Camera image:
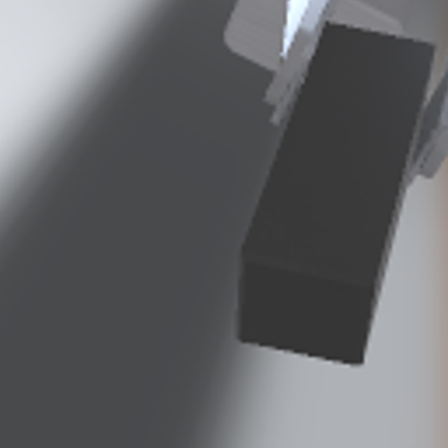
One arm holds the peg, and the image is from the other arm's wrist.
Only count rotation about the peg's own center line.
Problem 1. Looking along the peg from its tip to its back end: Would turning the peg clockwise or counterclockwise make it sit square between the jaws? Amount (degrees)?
clockwise, 16°
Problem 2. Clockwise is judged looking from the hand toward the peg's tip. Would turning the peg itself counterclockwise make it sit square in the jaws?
yes
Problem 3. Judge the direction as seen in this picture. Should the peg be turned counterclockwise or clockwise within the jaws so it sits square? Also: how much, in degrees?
clockwise, 16°
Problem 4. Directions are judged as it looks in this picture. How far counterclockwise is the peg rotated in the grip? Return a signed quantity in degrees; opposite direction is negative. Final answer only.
16
